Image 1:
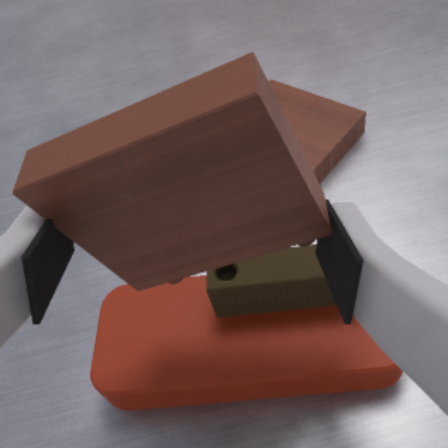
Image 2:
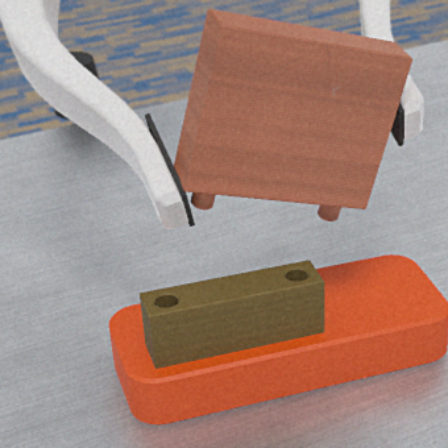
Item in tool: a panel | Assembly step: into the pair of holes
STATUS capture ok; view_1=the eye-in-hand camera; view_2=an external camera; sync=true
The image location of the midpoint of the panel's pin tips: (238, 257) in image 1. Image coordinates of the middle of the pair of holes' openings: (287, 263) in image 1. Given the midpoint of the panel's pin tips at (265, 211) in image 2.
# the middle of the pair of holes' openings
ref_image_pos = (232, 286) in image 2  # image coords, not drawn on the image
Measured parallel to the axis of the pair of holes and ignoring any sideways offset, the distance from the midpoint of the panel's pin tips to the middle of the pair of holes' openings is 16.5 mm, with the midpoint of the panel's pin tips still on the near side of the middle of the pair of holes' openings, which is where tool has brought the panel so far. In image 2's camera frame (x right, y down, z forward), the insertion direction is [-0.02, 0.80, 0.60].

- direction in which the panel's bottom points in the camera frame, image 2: [-0.28, 0.83, 0.48]
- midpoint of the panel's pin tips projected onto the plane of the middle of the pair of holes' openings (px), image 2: (267, 264)
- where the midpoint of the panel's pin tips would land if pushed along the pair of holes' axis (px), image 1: (247, 289)
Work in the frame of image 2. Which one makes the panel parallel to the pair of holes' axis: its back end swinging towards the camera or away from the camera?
towards
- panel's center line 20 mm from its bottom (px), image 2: (284, 142)
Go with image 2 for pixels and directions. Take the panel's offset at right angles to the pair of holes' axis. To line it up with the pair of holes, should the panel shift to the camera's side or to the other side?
the camera's side
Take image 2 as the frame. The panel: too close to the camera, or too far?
Too far
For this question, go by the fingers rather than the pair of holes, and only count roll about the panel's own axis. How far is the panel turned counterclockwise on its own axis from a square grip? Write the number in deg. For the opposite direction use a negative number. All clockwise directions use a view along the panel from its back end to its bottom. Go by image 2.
0
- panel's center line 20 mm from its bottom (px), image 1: (201, 213)
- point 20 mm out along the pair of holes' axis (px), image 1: (282, 221)
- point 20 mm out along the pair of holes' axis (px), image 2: (228, 221)
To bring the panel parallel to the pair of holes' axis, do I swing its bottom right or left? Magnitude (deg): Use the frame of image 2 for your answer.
16° right
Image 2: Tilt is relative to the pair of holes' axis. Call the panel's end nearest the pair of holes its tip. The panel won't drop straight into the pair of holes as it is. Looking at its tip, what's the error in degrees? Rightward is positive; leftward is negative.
-16°
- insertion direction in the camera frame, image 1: [0.15, 0.63, 0.76]
